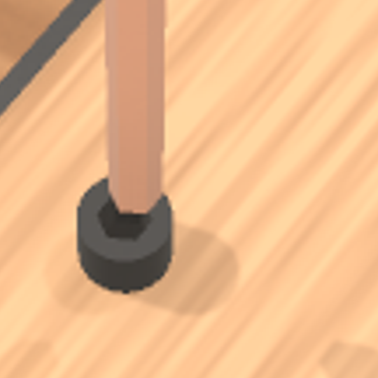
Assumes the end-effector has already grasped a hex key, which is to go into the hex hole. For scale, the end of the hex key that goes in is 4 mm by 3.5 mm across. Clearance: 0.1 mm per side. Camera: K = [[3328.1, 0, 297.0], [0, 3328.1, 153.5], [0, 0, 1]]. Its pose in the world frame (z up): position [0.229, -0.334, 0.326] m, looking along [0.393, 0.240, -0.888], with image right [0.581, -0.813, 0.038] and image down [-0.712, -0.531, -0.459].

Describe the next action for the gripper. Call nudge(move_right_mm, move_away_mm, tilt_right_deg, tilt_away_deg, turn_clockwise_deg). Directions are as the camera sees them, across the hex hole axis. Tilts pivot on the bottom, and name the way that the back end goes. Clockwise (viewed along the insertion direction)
nudge(-0.8, 3.7, 0, 0, 1)

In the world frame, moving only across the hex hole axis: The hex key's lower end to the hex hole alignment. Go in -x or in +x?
+x

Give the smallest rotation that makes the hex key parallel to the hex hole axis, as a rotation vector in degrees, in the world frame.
[0, 0, 0]

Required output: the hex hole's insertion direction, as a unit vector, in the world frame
[0.00, 0.00, -1.00]

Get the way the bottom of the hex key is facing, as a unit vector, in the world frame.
[0.00, 0.01, -1.00]
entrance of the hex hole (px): [124, 217]
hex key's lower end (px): [135, 192]
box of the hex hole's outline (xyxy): [97, 194, 151, 240]
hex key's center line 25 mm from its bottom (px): [135, 23]
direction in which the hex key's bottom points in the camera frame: [-0.04, 0.46, 0.89]
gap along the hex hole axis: 12 mm
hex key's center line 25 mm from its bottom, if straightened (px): [133, 22]
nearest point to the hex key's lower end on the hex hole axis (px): [123, 147]
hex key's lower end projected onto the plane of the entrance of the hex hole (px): [136, 261]
